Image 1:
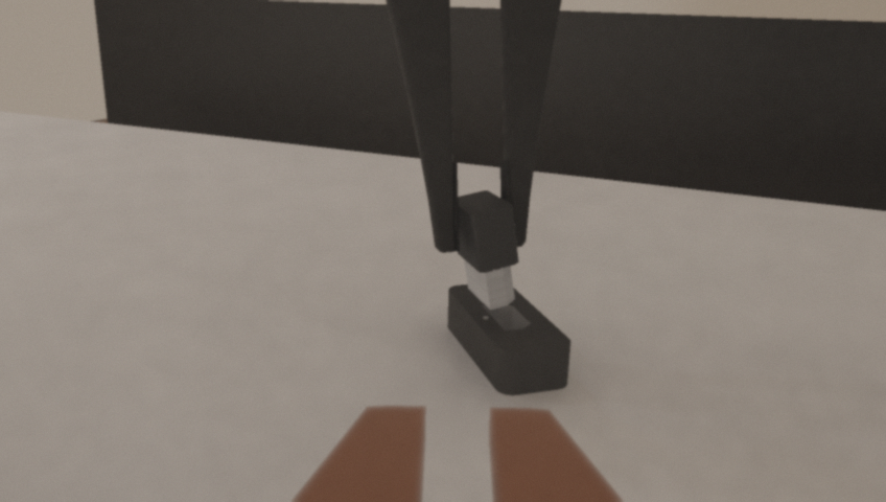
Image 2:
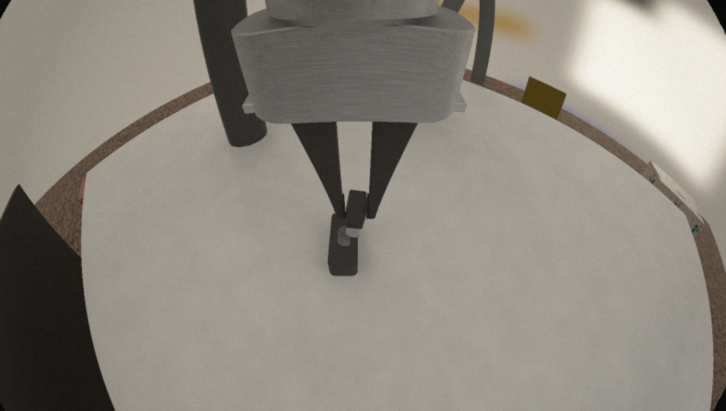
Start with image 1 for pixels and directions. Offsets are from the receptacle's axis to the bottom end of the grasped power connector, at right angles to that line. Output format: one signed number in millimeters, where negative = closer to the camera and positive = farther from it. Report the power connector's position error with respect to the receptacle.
-5.2
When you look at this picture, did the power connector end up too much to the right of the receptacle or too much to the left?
left
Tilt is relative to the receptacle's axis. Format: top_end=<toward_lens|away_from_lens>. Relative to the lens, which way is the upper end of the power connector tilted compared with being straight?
top_end=toward_lens
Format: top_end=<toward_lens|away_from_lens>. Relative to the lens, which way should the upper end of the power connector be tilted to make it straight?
top_end=away_from_lens
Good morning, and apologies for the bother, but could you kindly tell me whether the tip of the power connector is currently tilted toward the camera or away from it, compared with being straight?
Away
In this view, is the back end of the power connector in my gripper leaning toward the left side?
Yes
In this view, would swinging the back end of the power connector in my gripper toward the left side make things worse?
Yes
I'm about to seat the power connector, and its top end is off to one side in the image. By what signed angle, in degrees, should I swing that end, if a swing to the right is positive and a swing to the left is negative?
10°
